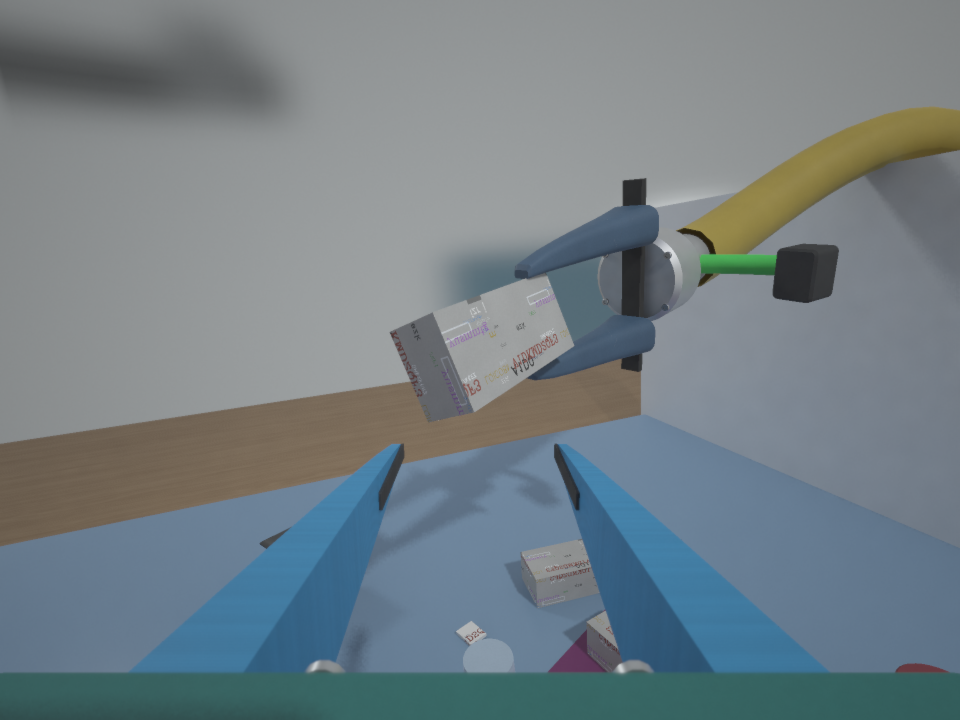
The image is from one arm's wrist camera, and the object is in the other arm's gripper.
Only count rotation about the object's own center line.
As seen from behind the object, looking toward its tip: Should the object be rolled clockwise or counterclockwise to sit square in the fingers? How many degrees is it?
21 degrees counterclockwise
